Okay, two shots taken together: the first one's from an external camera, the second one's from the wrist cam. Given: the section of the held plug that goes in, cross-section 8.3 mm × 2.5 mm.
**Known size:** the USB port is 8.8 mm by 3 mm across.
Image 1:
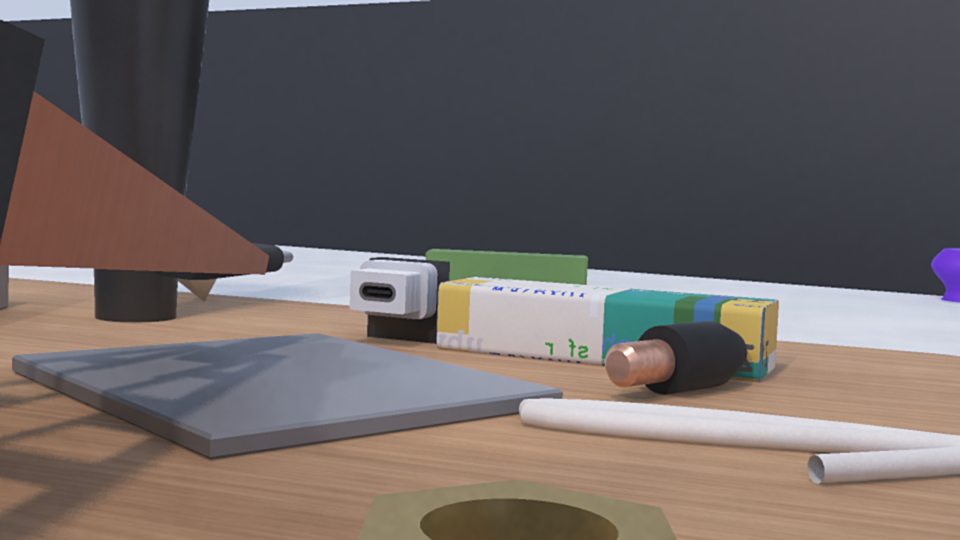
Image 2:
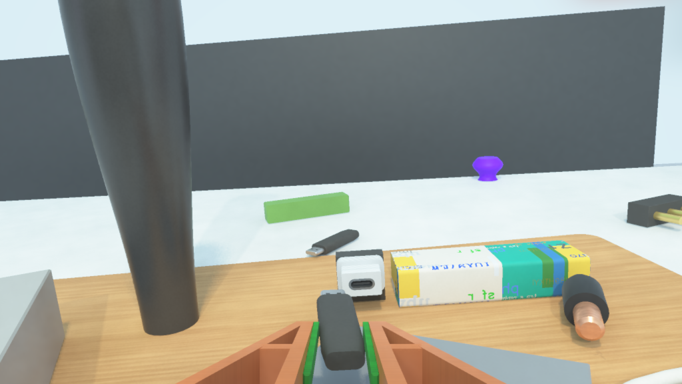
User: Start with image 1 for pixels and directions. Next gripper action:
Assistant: Swing the held plug's rear end 5 deg farther from the camera, pivoting on its tip. Roll it 4 deg counterclockwise, as seen from its rear end. Move the held plug 11.4 mm down in the image and 8.6 mm closer to the camera. Then push it straight in.
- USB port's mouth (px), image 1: [377, 292]
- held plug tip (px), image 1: [277, 255]
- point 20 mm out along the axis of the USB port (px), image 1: [335, 298]
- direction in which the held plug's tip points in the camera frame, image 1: [0.32, -0.06, 0.95]
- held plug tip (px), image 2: [332, 292]
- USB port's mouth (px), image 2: [361, 284]
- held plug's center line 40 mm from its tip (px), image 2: [344, 358]
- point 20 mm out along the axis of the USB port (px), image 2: [364, 306]
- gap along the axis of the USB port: 28.6 mm
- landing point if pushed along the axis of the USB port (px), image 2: [334, 262]
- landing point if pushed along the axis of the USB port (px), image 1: [342, 250]
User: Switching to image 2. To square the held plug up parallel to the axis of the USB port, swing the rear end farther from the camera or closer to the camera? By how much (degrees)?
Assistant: 0 deg
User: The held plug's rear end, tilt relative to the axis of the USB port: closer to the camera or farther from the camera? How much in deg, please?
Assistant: 0 deg
